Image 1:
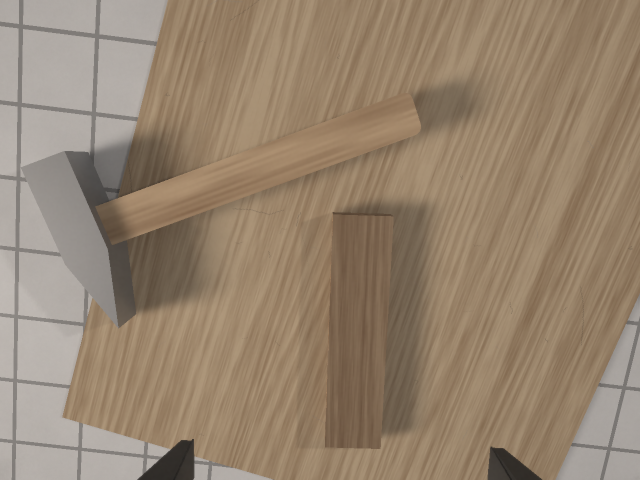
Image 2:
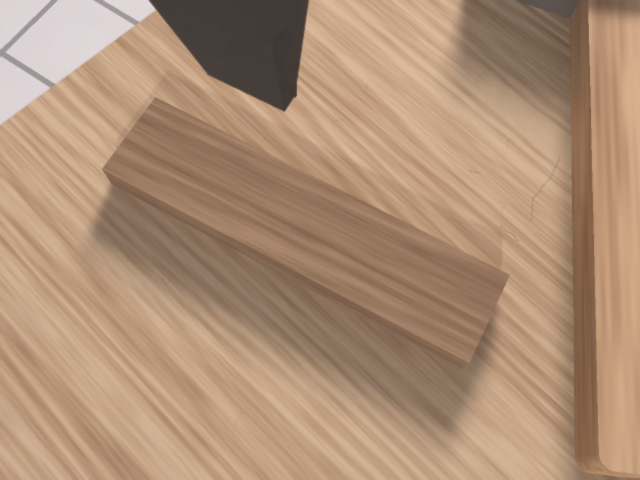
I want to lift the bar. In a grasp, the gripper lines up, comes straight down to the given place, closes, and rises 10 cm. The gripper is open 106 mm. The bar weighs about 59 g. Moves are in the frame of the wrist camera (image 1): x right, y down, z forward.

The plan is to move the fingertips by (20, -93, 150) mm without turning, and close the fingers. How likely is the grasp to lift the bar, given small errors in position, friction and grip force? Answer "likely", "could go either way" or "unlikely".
likely
